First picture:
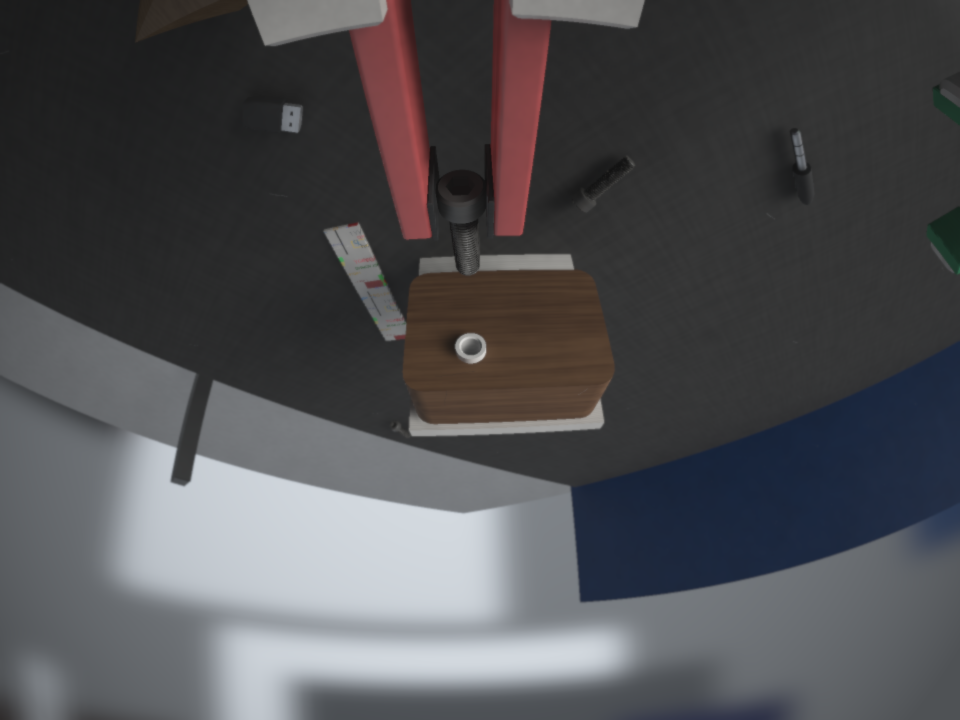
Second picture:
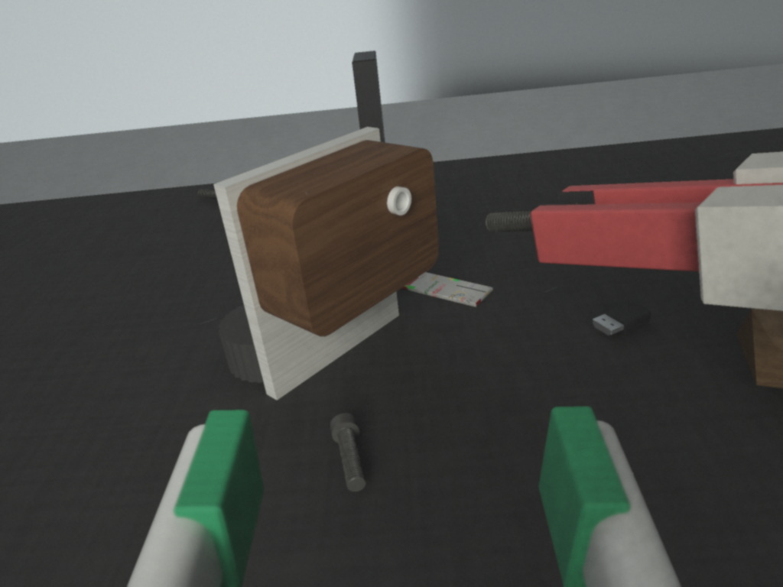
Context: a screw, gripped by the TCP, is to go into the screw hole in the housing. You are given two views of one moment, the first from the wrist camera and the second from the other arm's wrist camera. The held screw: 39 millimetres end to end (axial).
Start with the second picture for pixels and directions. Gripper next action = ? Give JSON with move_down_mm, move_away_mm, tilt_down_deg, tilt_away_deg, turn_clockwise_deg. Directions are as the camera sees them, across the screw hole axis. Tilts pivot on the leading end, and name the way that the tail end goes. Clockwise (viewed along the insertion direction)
{"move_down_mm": -0.4, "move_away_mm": 0.6, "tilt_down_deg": 12, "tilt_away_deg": 5, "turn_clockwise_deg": 0}
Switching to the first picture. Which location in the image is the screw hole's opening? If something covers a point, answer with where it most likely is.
(470, 345)
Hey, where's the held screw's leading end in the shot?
(468, 265)
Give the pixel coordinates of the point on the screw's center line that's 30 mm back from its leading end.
(462, 207)
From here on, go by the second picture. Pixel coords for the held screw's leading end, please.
(490, 222)
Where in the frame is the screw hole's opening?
(402, 201)
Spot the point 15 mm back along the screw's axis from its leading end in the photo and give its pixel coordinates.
(522, 221)
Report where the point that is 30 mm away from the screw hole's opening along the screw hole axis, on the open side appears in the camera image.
(455, 213)
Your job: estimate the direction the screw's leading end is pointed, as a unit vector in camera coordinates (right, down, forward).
[-0.72, -0.05, 0.69]
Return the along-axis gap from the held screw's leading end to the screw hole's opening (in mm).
48.3 mm
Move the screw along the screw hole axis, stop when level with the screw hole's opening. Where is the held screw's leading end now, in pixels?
(401, 202)
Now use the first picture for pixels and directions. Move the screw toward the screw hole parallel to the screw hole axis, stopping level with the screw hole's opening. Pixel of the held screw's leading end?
(472, 345)
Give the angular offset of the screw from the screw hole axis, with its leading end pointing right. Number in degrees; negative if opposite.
+1
